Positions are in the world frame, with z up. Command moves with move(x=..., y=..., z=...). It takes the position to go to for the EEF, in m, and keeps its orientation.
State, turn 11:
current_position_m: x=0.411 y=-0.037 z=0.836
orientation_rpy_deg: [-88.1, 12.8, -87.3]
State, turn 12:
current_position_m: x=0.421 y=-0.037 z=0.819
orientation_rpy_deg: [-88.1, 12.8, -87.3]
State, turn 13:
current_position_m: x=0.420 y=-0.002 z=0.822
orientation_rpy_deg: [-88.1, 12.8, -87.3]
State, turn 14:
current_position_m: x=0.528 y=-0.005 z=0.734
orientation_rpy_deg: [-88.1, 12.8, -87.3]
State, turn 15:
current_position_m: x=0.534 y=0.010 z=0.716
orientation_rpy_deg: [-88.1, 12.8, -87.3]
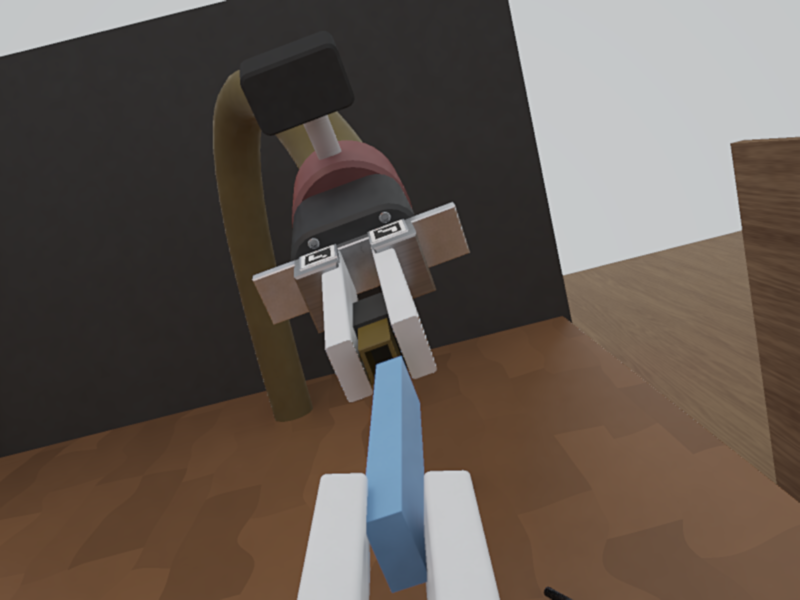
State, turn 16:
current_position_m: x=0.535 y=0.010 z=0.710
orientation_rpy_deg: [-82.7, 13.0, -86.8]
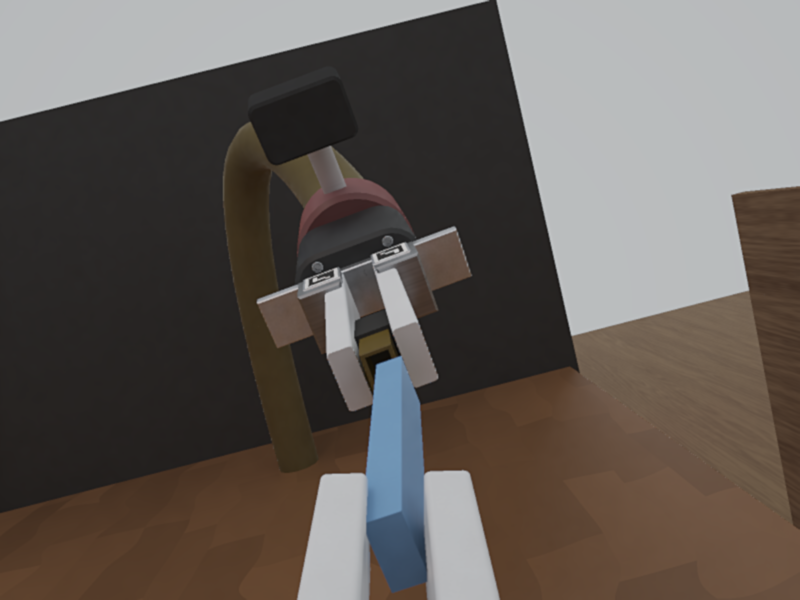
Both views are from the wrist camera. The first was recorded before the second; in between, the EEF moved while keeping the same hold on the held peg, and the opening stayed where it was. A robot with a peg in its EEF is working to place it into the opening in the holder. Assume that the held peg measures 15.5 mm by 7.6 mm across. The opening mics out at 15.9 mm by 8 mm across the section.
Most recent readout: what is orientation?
[-82.7, 13.0, -86.8]
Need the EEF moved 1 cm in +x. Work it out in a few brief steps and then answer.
Now at x=0.535 y=0.010 z=0.710
Move by x=0.010 y=0.000 z=0.000
x: 0.535 + 0.010 = 0.545
y: 0.010 + 0.000 = 0.010
z: 0.710 + 0.000 = 0.710
Answer: move(x=0.545, y=0.010, z=0.710)
